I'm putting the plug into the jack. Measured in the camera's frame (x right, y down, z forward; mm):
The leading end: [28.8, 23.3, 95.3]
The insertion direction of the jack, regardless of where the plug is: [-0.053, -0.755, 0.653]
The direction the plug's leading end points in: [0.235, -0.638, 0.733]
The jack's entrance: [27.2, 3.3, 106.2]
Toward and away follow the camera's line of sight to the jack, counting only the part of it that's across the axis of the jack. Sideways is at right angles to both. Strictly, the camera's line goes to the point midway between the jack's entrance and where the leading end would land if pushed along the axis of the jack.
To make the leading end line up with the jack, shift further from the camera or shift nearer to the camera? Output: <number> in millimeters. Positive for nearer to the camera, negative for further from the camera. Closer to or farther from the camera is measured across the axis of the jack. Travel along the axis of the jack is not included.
4.7

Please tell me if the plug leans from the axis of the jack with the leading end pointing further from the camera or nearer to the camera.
Further

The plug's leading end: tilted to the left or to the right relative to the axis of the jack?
Right

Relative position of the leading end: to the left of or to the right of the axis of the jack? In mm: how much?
Left, 1.3 mm
